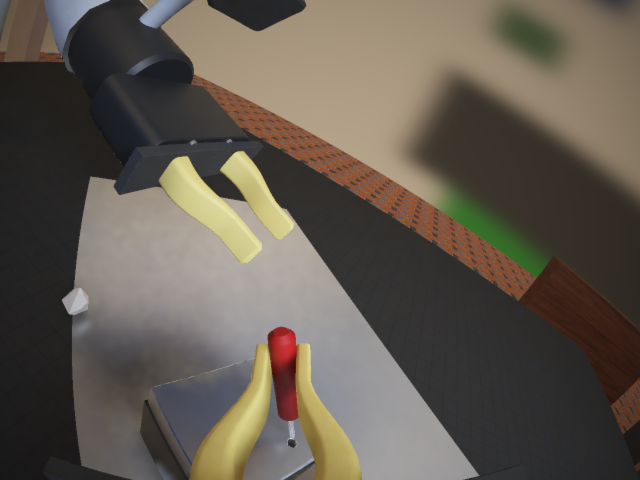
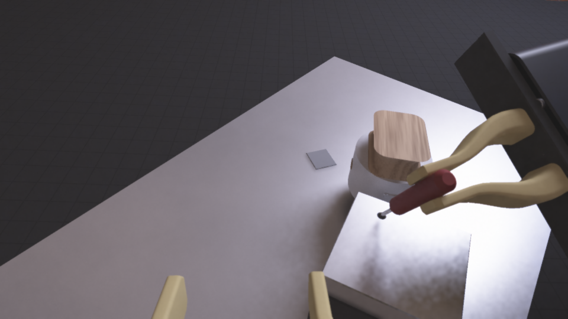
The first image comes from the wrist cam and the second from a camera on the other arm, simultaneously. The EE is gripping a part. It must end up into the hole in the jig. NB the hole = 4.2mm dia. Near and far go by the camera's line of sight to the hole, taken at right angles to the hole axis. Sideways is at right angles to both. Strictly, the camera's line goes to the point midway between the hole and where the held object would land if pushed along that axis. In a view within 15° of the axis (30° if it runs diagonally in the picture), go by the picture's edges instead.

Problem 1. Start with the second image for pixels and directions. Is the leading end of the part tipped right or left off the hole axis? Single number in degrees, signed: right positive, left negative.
-16
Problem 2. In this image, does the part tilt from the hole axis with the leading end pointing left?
Yes
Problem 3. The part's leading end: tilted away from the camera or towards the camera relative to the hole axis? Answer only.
Away
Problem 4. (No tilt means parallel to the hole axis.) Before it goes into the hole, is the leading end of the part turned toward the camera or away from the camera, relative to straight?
away
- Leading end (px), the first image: x=292, y=439
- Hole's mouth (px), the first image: x=292, y=442
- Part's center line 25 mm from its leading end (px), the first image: x=288, y=404
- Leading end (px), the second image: x=381, y=215
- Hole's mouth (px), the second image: x=381, y=215
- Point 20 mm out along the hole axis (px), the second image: x=391, y=189
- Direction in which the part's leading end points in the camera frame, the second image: [-0.15, 0.35, 0.92]
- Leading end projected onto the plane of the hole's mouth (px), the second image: x=380, y=216
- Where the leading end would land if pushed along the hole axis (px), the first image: x=291, y=440
